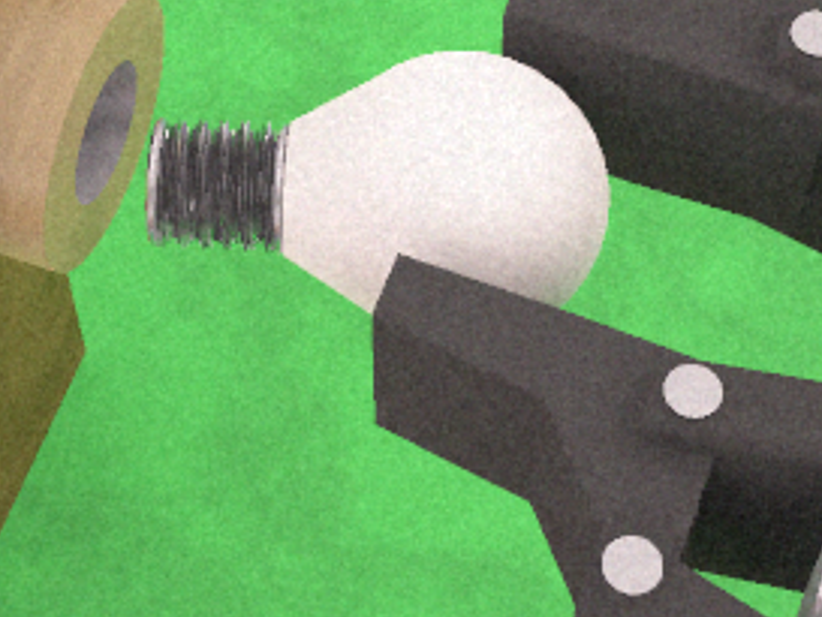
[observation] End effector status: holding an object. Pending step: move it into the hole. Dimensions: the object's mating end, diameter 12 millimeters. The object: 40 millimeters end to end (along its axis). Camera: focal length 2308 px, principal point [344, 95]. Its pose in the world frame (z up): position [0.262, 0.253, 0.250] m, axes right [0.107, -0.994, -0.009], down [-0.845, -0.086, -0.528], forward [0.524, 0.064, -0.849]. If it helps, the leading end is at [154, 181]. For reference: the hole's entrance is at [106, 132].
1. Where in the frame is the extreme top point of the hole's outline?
[130, 61]

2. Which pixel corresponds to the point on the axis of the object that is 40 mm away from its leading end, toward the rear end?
[606, 205]

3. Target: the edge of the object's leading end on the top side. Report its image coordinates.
[158, 117]

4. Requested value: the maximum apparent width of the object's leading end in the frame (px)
129 px

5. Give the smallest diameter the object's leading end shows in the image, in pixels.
17 px

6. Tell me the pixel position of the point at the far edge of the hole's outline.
[126, 139]

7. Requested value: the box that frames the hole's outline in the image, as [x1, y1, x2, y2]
[75, 60, 136, 204]

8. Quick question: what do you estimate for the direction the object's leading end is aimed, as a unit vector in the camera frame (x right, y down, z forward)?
[-1.00, -0.05, 0.05]

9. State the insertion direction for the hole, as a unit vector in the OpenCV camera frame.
[-0.94, -0.29, 0.19]

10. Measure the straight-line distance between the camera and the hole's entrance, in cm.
20.7 cm

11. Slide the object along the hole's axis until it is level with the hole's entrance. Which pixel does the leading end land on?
[98, 163]

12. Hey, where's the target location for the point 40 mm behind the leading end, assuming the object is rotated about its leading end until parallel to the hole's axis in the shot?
[585, 321]

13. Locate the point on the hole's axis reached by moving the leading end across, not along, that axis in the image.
[162, 150]

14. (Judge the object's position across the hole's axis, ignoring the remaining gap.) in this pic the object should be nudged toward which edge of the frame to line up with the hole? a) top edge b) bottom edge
a

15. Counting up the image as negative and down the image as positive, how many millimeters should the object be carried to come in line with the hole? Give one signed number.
-3 mm

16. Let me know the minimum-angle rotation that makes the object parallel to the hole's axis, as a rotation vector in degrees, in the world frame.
[1, 0, -16]

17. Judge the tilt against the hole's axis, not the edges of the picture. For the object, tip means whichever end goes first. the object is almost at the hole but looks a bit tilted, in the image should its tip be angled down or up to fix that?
its tip should be angled up.

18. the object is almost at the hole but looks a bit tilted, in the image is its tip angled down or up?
its tip is angled down.

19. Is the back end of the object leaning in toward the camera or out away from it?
away

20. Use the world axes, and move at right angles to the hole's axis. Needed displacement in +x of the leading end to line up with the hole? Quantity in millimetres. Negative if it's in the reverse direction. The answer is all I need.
2

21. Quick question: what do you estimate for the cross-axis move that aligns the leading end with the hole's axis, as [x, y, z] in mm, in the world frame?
[2.3, -0.6, 1.7]

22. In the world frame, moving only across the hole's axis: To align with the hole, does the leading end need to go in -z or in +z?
+z

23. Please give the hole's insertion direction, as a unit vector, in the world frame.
[0.25, 0.97, 0.00]
